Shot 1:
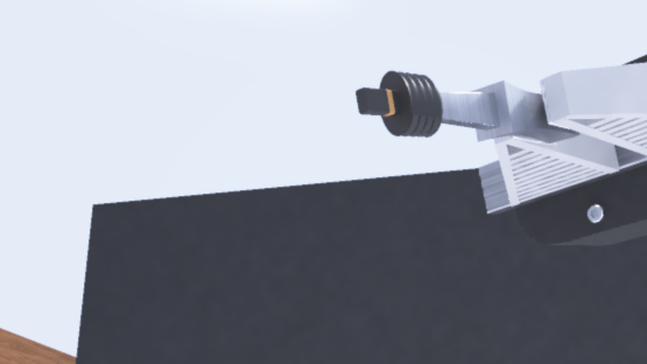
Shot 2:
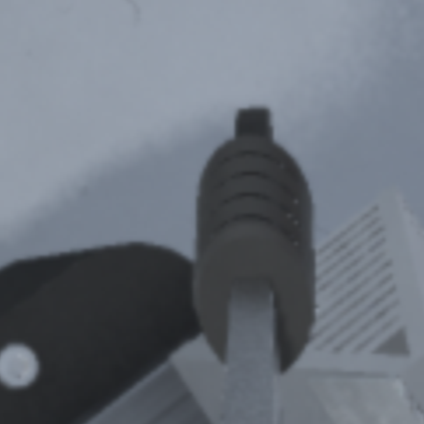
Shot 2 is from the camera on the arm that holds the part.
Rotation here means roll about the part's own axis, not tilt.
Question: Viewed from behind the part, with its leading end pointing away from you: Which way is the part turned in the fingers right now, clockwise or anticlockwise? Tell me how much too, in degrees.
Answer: anticlockwise, 5 deg
